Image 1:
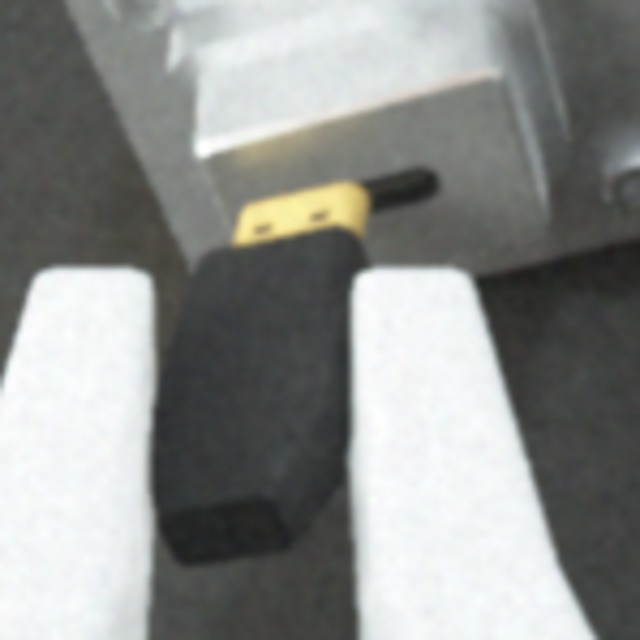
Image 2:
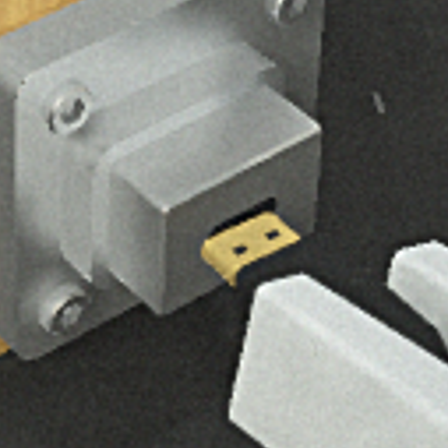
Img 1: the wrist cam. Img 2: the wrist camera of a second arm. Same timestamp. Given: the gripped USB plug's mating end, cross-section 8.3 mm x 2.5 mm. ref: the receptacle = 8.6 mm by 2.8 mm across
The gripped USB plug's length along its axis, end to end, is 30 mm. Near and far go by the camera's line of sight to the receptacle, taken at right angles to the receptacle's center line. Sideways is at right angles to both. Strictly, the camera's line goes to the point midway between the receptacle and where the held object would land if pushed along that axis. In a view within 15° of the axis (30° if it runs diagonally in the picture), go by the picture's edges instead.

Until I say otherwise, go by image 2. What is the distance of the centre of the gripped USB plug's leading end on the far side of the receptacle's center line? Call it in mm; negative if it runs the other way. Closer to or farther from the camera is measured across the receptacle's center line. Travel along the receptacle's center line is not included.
-5
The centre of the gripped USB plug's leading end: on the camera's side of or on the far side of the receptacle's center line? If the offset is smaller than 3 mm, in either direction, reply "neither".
Camera's side
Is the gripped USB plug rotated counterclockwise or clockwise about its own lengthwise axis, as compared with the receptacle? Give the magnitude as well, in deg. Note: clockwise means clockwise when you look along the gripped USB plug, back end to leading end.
2 deg counterclockwise
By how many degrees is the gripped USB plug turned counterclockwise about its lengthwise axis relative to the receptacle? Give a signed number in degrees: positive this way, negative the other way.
2
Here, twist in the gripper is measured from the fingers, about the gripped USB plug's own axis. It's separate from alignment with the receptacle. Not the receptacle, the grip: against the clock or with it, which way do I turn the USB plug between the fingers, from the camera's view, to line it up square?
with
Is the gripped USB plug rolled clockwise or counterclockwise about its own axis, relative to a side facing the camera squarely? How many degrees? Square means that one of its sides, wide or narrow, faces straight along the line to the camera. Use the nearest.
33 deg clockwise
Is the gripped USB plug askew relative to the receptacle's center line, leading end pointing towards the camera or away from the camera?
Away
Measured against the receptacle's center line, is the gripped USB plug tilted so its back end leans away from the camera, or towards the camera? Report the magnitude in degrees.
9 deg towards
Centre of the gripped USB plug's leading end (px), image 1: [305, 208]
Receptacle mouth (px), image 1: [375, 196]
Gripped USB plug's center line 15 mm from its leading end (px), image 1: [268, 356]
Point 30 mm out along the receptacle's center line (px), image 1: [390, 540]
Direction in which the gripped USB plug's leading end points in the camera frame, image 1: [0.16, -0.65, 0.74]
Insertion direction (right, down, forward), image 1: [0.01, -0.71, 0.70]
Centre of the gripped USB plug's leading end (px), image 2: [237, 234]
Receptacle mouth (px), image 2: [242, 222]
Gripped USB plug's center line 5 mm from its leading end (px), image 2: [267, 262]
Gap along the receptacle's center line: 3 mm
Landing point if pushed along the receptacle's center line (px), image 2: [213, 214]
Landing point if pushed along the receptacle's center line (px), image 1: [305, 175]
